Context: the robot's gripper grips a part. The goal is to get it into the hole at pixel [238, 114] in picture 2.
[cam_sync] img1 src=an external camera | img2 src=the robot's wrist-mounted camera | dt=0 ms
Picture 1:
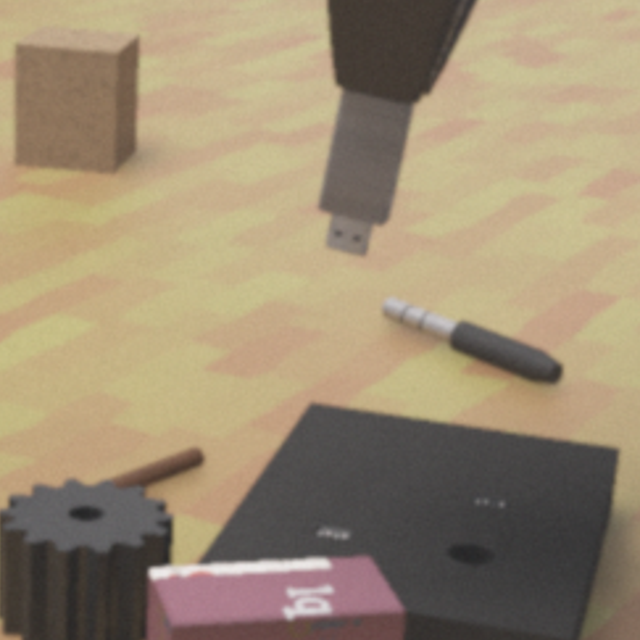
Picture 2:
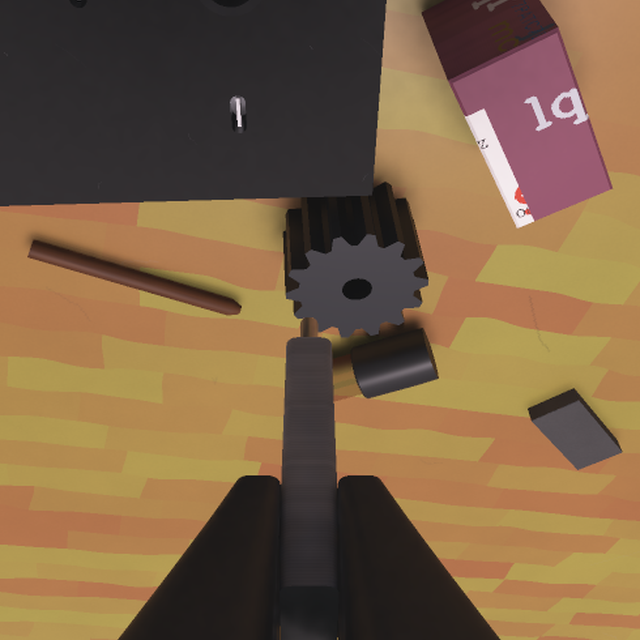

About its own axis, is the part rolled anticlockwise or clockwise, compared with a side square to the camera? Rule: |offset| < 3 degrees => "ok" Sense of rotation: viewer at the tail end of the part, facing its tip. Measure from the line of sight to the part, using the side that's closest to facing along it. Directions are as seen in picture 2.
ok
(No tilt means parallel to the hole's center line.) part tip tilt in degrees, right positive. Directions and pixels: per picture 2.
3
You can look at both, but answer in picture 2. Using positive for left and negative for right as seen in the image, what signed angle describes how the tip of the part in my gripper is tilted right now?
-3°
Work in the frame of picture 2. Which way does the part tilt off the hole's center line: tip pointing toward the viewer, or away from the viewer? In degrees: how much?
Away, 7 degrees
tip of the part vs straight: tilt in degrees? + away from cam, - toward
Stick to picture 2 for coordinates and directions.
+7°
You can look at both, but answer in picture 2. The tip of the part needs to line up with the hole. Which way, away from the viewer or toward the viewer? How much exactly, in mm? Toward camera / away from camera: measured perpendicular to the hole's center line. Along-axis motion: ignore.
Away, 0.6 mm
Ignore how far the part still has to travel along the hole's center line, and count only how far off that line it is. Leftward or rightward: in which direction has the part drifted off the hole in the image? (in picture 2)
Rightward
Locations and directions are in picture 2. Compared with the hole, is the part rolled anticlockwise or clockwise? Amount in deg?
0 degrees
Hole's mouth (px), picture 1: [334, 531]
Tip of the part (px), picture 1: [345, 251]
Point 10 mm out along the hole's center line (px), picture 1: [337, 487]
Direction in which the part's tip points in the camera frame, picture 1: [-0.18, 0.93, 0.33]
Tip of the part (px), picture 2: [309, 338]
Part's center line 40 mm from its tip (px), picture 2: [309, 598]
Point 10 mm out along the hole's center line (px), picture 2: [237, 141]
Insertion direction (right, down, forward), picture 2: [-0.05, -0.65, 0.75]
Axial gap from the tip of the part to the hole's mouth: 63.3 mm
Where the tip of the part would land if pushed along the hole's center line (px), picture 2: [293, 112]
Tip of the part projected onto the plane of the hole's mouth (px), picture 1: [323, 554]
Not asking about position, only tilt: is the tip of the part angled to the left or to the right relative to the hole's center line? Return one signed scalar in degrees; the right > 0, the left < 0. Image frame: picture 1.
-8
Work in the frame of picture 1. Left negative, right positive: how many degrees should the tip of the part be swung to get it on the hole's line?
8°
